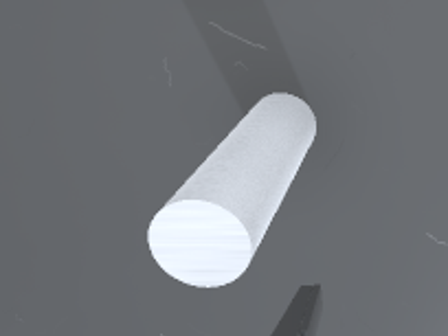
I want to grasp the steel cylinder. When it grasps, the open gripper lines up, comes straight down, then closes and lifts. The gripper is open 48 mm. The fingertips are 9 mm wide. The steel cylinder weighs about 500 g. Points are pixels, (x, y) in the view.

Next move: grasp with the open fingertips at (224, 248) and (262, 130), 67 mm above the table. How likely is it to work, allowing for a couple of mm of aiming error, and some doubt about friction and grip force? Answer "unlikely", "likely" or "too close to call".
likely
